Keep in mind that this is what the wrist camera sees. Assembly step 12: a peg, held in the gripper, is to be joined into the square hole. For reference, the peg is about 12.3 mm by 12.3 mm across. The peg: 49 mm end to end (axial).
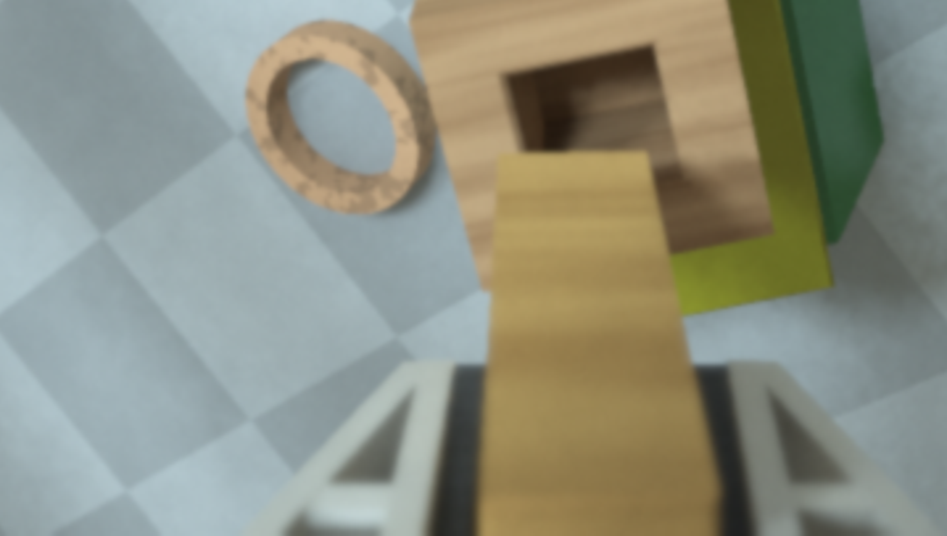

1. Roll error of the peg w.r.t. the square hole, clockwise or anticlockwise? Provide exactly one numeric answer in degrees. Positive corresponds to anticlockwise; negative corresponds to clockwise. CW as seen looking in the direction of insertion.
-12.4

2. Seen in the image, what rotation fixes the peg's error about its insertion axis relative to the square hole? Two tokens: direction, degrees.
anticlockwise 12.4

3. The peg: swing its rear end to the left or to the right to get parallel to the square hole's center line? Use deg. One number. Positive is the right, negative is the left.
-2.0

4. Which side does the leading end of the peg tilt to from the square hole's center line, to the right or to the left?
left

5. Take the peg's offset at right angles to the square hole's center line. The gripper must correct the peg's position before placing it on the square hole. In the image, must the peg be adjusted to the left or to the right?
To the right

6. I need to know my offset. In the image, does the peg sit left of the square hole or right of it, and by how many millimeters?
Left of it, 2.1 mm

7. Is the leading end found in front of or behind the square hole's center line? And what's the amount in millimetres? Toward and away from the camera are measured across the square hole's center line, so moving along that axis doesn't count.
behind, 3.9 mm

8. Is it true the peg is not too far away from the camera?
No

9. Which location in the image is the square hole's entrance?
(595, 130)

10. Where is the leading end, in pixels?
(572, 219)

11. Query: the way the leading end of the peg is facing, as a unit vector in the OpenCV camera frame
[-0.04, -0.20, 0.98]

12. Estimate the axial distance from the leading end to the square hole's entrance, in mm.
8.9 mm

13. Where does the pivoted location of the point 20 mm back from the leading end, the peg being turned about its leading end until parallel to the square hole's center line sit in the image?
(571, 358)

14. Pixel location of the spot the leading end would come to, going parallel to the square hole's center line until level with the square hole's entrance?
(573, 170)
